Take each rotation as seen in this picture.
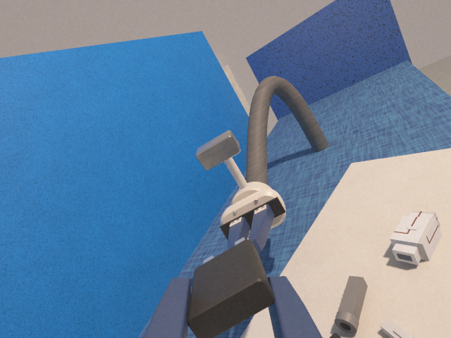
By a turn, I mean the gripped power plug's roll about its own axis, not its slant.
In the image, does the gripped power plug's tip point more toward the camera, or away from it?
away
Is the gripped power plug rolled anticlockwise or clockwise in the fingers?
anticlockwise
